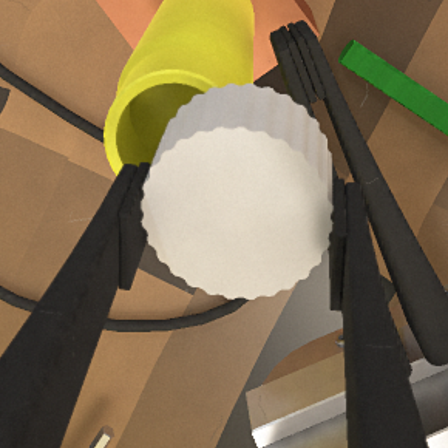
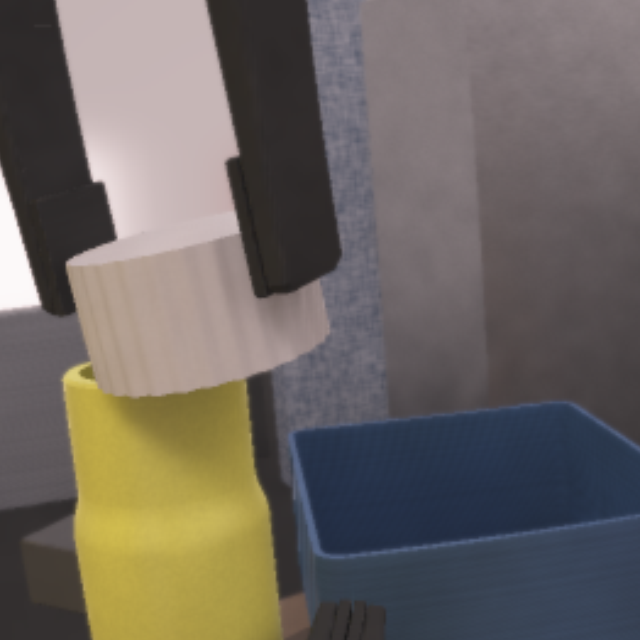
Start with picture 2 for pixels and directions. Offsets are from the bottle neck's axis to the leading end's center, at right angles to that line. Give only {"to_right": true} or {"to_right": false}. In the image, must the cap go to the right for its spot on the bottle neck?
{"to_right": false}

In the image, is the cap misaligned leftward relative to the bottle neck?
No

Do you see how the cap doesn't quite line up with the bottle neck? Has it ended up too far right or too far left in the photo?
It's ended up too far right.

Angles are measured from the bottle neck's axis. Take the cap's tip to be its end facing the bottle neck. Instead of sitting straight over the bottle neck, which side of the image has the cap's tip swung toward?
Right

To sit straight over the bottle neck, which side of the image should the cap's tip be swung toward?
Left

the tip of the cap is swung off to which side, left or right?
right

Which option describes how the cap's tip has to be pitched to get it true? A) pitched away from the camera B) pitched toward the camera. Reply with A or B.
B

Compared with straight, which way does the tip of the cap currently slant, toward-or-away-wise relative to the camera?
Away from the camera

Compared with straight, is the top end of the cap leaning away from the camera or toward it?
Toward

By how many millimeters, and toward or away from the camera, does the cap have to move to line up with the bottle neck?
11.9 mm away from the camera.
